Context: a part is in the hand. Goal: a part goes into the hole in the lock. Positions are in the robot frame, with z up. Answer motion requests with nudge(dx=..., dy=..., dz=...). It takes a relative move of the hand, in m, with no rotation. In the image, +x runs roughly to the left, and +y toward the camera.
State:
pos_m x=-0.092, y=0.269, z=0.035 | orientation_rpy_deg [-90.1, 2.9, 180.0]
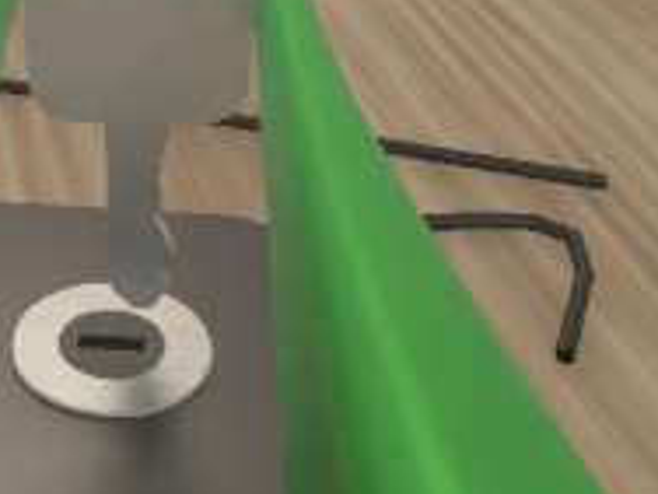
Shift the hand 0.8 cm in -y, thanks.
nudge(dx=0.000, dy=-0.008, dz=0.000)
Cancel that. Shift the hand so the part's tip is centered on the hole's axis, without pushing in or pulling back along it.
nudge(dx=0.004, dy=0.000, dz=0.000)
